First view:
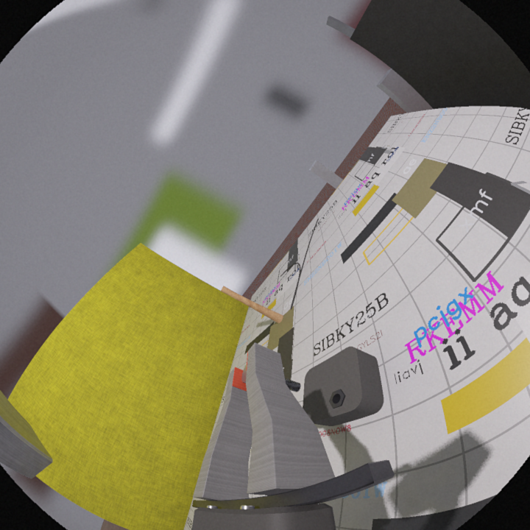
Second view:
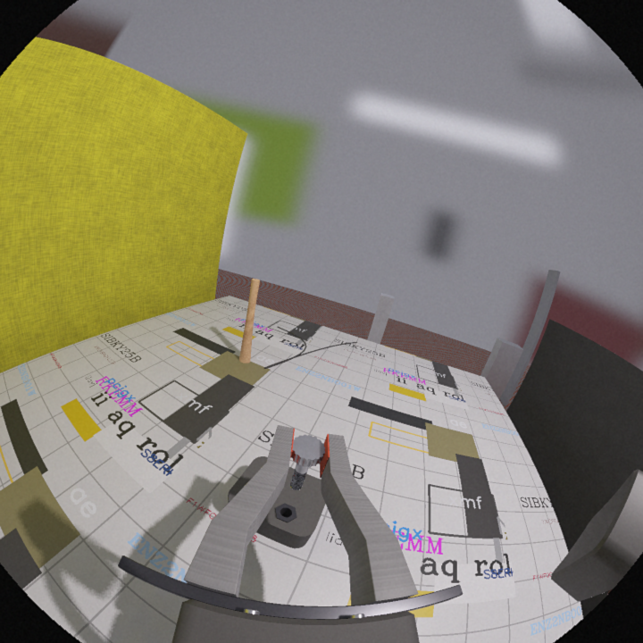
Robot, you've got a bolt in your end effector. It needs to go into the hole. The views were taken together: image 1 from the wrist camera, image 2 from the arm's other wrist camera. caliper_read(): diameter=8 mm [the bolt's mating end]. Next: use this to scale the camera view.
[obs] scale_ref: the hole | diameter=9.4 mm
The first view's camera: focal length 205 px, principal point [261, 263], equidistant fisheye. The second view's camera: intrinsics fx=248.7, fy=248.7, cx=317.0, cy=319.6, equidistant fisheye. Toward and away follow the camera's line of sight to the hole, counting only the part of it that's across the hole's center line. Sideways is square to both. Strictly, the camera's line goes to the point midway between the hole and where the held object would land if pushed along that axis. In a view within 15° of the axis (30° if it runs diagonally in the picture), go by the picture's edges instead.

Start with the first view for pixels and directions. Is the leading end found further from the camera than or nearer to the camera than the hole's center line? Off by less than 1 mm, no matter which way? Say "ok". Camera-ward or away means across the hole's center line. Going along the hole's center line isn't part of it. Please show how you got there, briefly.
The first view: leading end at [297, 387], hole at [336, 398]
The second view: leading end at [295, 486], hole at [286, 512]
Let g be the gap along the axis, d the offset away from the first view's camera, and s the offset downward in the first view
s ≈ -0.6 mm
In the first view it looks 30.2 mm out along the axis: 0.72 g + 0.7 d = 30.2
In the second view it looks 0.5 mm across the axis (right is positive): -0.83 d - 0.56 s = 0.5
Solving: g = 42.1 mm, d = -0.2 mm
Answer: ok
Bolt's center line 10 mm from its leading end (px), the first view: [287, 384]
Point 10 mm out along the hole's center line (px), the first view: [328, 396]
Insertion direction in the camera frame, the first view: [0.85, 0.49, 0.16]
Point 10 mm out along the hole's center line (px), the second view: [287, 507]
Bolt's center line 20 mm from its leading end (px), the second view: [301, 469]
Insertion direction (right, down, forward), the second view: [-0.22, 0.93, 0.31]
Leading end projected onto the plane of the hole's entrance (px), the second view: [286, 512]
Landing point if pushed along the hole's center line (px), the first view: [336, 398]
